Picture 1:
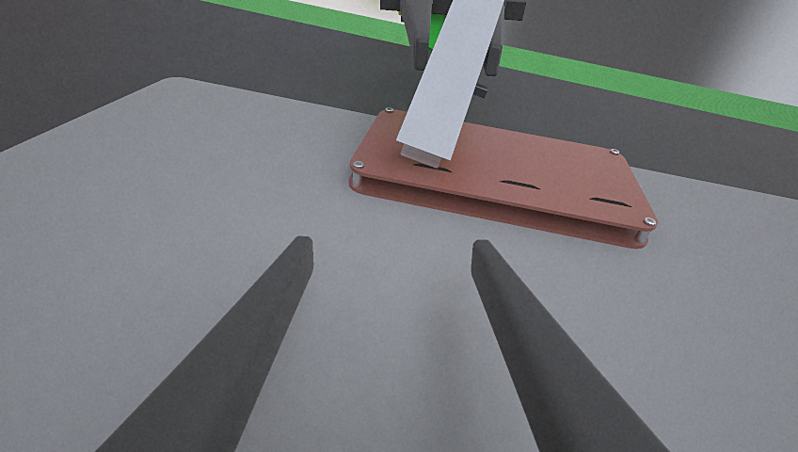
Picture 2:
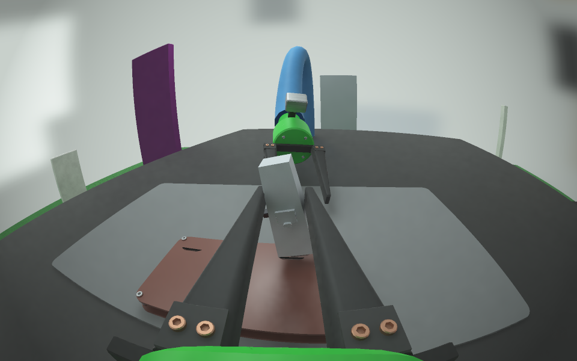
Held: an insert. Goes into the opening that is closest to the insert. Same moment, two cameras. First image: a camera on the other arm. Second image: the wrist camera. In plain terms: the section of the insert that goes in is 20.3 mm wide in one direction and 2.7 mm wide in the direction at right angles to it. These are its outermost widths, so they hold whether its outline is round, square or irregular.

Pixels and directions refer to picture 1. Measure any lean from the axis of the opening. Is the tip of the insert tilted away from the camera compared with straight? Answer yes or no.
no
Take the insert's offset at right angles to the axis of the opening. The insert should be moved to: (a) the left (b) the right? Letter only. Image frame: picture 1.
b
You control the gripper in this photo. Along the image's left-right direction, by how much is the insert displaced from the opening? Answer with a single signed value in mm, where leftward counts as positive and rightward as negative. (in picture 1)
+7 mm
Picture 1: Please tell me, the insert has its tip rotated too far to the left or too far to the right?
Too far to the left.
